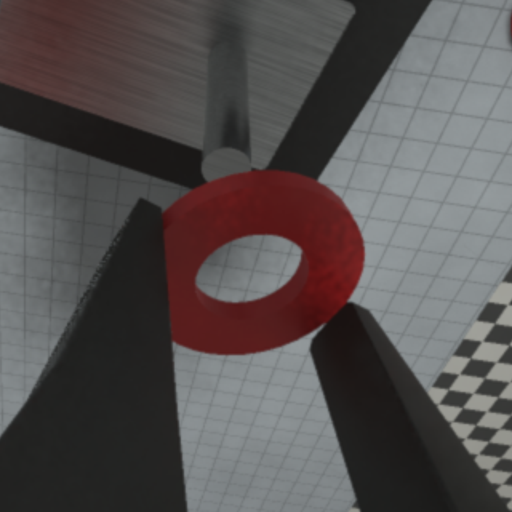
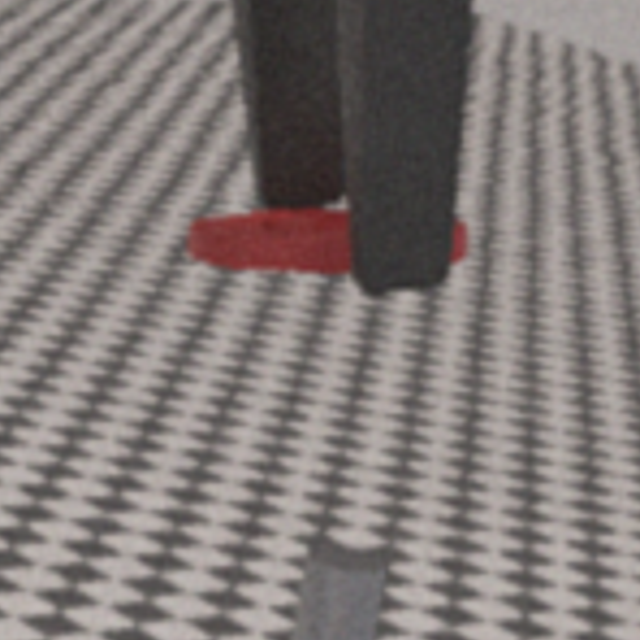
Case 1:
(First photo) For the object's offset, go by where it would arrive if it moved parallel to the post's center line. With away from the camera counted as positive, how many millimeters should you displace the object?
12.4 mm
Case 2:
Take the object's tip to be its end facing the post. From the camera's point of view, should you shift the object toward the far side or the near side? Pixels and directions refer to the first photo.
The far side
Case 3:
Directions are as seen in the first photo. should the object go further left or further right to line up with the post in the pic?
further left
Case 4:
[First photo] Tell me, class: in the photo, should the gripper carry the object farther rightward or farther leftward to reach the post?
It should carry it farther leftward.
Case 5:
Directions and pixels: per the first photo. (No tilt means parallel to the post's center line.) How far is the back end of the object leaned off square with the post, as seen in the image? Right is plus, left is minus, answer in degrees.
11°
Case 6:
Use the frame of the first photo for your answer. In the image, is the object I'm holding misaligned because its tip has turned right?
No
